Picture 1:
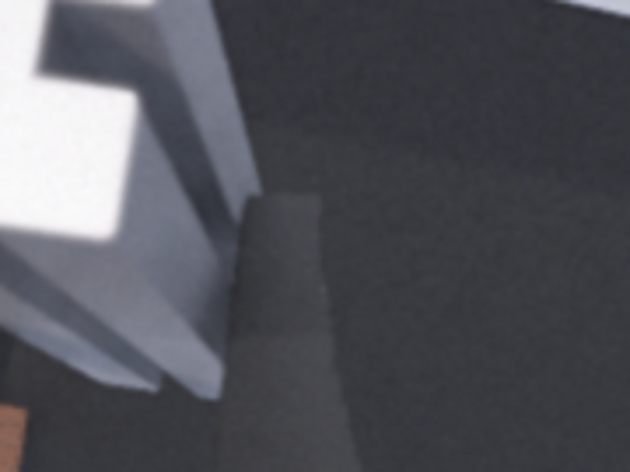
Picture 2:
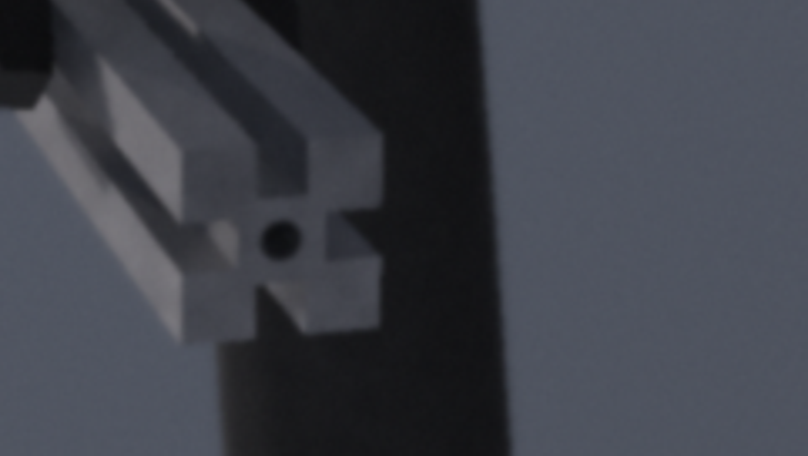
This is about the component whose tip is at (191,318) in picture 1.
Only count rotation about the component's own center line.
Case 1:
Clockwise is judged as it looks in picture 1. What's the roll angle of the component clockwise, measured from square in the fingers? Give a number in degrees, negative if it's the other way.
+8
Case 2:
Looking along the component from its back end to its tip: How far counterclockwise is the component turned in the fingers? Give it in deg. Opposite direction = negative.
-8
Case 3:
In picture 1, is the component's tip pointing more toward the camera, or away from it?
away
